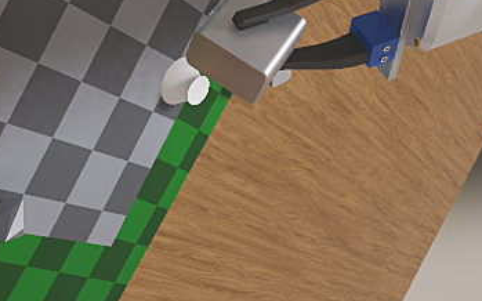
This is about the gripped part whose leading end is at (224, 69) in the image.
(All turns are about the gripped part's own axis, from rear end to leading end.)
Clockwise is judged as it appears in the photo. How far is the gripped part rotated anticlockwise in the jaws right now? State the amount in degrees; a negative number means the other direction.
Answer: -14

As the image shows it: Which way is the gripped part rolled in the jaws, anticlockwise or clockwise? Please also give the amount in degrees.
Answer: Clockwise, 14°

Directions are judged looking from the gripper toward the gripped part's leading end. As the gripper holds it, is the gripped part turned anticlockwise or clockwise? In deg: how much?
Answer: Anticlockwise, 14°
